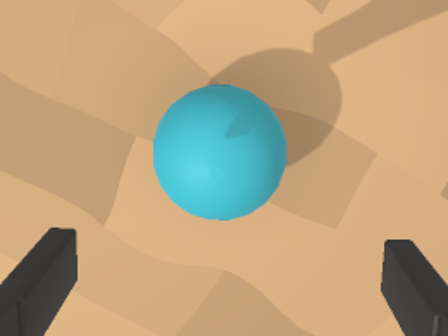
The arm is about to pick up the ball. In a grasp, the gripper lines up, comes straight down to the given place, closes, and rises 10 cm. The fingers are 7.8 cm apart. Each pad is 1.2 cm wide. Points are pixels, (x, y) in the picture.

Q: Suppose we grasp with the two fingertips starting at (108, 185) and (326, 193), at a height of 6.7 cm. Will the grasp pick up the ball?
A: No
